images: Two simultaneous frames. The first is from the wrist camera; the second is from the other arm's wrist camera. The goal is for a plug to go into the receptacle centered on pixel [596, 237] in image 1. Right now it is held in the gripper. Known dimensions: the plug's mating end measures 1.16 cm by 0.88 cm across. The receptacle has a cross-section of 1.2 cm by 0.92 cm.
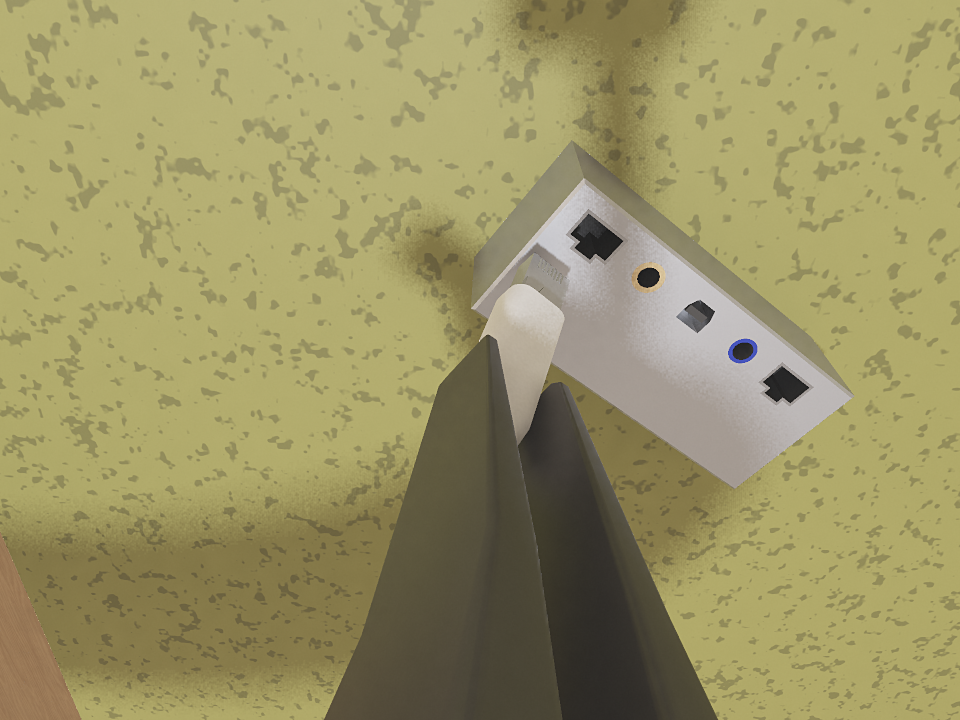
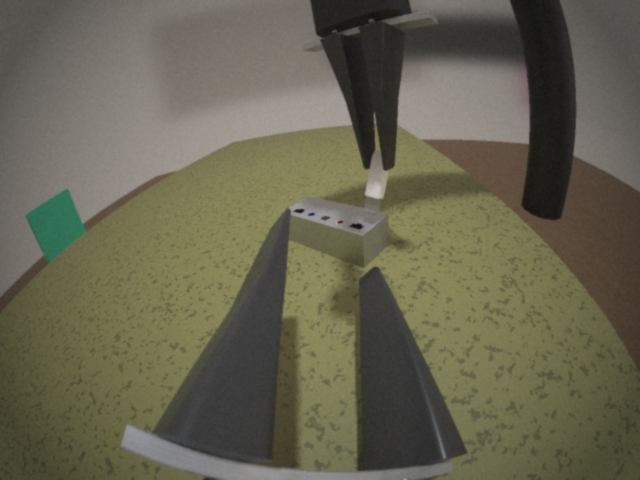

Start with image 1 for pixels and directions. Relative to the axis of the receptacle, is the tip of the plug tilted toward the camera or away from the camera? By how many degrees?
toward, 8°

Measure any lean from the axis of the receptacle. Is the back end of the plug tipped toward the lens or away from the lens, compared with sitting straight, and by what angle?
Away from the lens, 8°

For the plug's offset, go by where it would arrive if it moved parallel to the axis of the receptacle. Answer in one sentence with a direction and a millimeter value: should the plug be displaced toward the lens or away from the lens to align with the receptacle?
It should be displaced 2 mm toward the lens.

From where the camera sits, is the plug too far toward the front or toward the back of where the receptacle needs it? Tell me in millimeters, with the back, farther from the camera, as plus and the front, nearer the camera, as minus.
+2 mm
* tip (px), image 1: (544, 273)
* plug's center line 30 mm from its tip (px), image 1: (514, 352)
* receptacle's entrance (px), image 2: (356, 226)
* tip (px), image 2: (370, 213)
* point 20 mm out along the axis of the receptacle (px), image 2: (355, 205)
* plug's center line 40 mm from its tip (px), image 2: (379, 169)
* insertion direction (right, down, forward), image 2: [0.13, 0.85, 0.51]
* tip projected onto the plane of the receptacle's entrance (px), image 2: (371, 222)
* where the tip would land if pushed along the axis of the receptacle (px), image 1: (542, 258)
